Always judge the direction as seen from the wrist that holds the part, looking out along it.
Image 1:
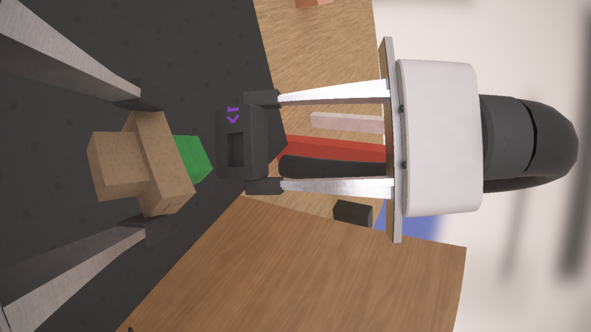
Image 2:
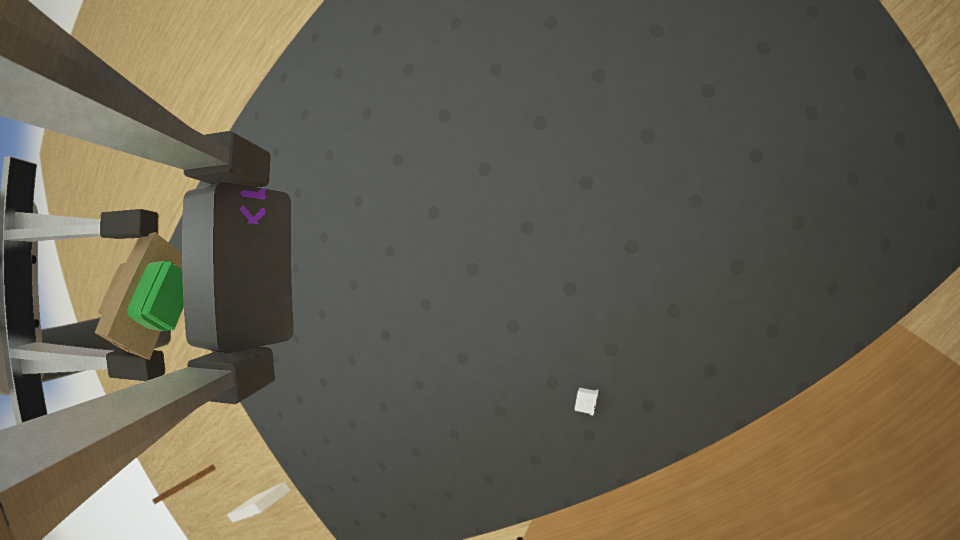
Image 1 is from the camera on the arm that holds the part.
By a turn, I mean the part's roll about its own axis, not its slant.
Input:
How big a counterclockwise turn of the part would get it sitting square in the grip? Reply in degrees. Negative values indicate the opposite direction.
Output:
-32

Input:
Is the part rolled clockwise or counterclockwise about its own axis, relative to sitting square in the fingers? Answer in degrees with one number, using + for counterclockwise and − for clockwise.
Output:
32
